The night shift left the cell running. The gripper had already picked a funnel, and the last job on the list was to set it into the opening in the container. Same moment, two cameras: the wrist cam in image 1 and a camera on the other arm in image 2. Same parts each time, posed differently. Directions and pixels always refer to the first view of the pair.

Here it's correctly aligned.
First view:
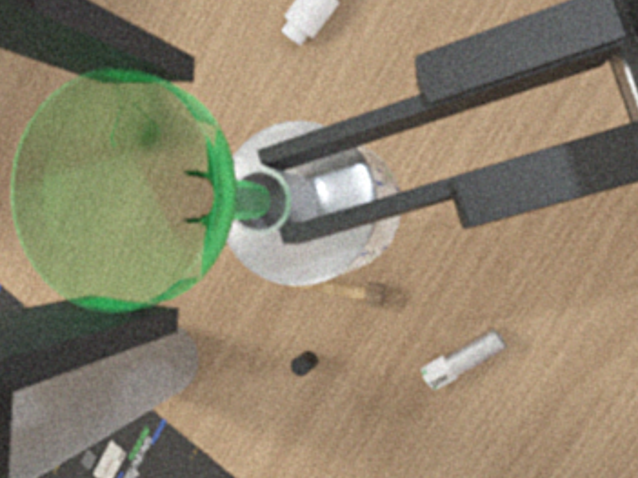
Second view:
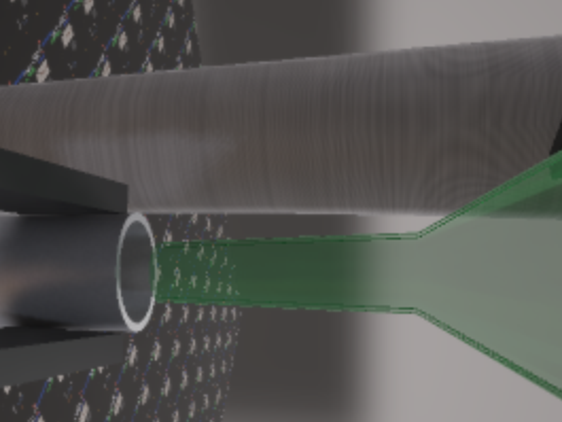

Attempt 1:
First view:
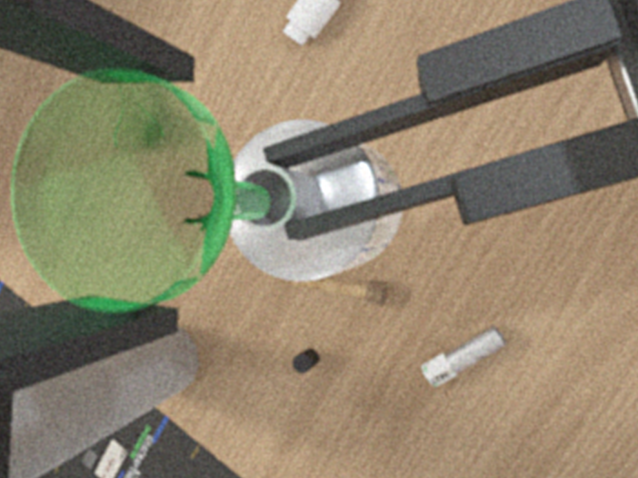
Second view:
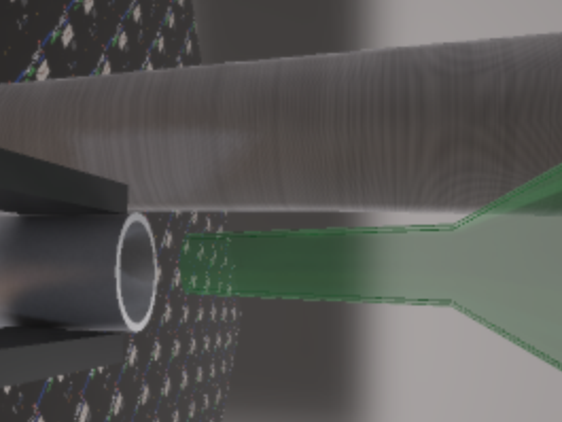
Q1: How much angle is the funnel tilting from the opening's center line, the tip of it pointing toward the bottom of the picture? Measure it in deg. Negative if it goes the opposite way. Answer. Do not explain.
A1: 0
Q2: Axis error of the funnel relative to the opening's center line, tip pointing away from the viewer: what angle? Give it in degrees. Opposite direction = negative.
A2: 0
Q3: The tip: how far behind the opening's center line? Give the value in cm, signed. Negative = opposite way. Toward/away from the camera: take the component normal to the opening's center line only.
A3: -0.02
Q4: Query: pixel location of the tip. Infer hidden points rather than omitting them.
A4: (254, 202)
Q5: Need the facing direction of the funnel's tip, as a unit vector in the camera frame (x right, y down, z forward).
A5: [0.40, -0.02, 0.92]
